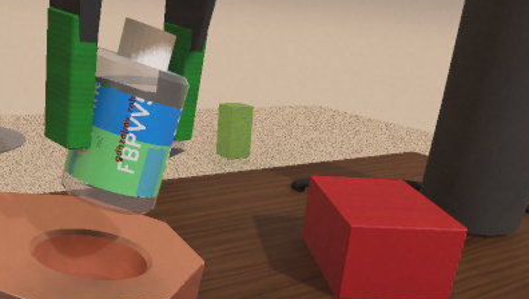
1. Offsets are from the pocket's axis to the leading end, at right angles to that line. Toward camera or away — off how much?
7.1 mm away from the camera.

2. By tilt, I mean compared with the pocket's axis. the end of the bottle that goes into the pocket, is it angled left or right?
left

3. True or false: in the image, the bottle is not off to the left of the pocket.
True

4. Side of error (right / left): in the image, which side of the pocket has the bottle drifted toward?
Right

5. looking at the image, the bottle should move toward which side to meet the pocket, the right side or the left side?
the left side

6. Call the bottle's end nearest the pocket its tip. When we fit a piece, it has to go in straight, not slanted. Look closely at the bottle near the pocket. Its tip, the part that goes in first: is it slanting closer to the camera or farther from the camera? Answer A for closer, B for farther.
A
